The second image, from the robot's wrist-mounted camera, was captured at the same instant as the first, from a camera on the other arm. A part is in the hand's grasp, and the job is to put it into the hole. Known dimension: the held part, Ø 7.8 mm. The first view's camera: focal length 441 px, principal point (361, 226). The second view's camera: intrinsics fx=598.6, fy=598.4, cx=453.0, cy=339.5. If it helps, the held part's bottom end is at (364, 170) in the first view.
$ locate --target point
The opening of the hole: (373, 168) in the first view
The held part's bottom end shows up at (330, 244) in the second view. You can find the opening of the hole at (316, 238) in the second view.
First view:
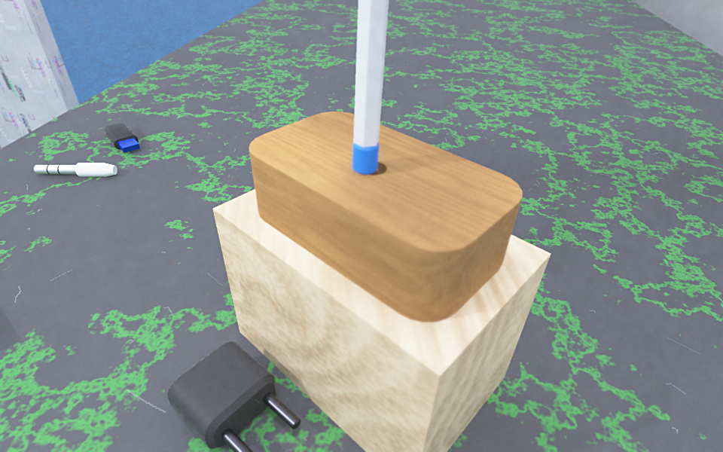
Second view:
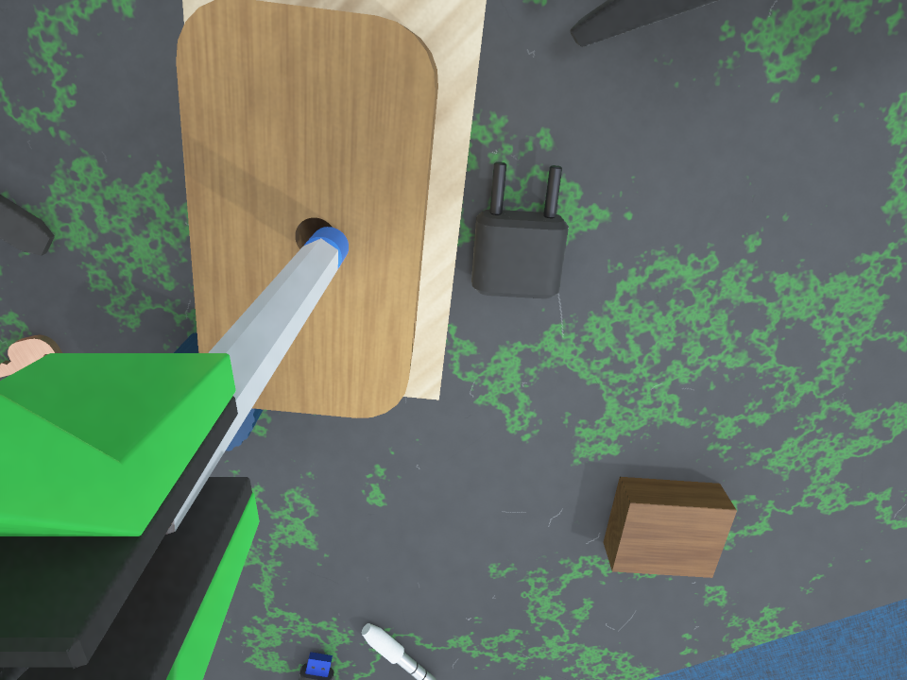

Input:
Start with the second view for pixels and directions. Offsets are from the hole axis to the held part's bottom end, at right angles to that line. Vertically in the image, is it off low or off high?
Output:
Low
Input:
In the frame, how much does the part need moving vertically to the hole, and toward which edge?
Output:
1 mm, toward the top edge
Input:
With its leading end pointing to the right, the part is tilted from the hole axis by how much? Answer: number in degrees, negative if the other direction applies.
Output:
1
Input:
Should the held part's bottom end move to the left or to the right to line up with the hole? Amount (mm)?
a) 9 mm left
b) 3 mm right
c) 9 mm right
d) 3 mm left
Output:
d
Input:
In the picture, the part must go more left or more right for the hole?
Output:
More left
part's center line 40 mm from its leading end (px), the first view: (372, 33)
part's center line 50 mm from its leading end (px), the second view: (253, 347)
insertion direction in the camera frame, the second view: [0.00, -0.43, 0.90]
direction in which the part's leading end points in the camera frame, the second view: [0.02, -0.42, 0.91]
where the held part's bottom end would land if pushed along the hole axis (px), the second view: (331, 243)
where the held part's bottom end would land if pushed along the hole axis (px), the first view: (364, 170)
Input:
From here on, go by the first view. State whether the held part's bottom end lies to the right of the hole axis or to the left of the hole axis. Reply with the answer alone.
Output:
left
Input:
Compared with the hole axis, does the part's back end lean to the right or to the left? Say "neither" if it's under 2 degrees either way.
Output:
neither
